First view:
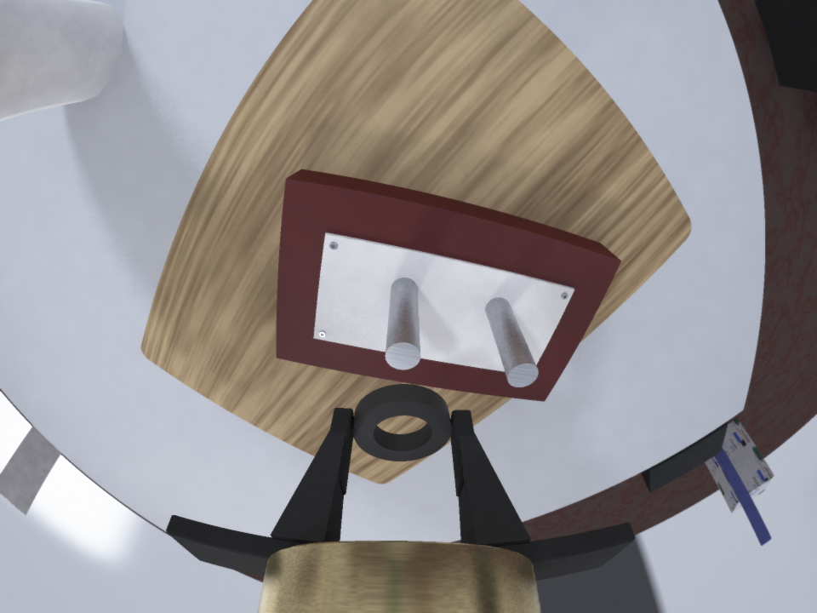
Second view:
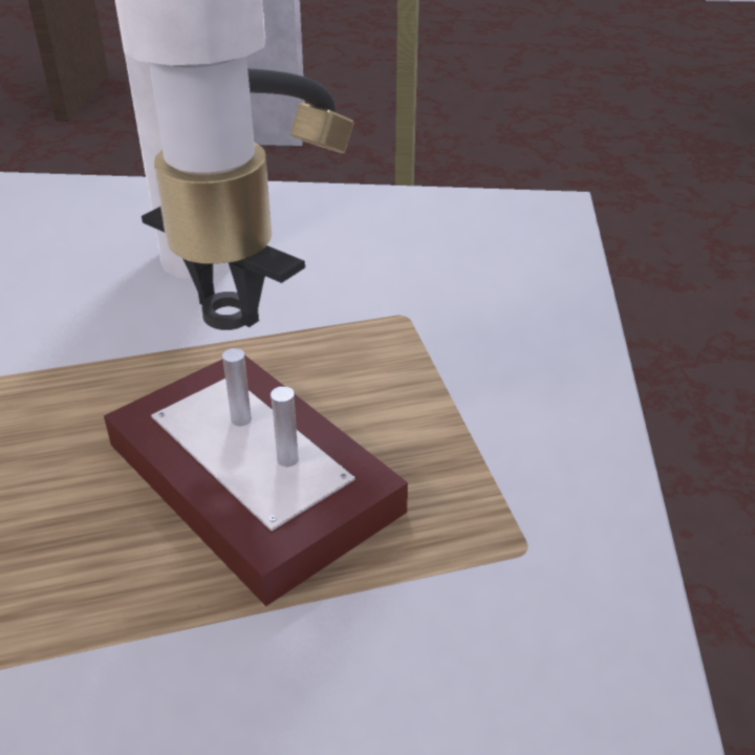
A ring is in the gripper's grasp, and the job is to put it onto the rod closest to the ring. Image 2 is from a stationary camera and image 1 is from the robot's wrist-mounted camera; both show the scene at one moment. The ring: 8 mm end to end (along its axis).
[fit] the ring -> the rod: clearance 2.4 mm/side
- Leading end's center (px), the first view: (401, 417)
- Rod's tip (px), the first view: (402, 356)
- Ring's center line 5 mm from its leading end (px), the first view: (402, 427)
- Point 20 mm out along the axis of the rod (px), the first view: (402, 389)
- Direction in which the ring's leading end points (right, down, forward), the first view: [-0.06, -0.52, 0.85]
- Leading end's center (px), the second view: (227, 315)
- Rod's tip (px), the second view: (233, 354)
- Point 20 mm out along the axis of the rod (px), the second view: (230, 331)
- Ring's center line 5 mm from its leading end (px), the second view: (227, 309)
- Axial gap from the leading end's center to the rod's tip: 33.2 mm
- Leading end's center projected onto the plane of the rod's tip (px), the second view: (232, 355)
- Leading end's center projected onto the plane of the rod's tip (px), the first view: (402, 357)
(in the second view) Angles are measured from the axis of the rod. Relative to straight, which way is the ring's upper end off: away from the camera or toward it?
Its upper end is off toward the camera.
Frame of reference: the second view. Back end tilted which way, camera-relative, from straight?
Toward the camera.
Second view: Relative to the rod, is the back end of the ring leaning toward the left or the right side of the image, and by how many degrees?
Toward the right side, 2 degrees
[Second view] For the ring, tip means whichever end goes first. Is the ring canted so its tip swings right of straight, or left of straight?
Left
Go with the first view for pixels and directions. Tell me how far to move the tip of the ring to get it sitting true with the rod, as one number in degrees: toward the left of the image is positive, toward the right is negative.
-3°
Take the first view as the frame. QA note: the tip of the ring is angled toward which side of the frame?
Left
